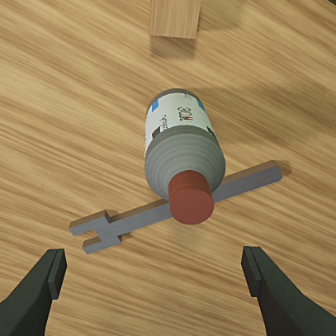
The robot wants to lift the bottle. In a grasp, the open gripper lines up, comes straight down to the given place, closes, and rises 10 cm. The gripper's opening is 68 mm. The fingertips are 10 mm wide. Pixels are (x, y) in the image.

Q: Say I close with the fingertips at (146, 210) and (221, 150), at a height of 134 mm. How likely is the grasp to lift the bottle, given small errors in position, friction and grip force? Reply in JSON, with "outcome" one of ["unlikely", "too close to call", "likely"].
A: {"outcome": "too close to call"}
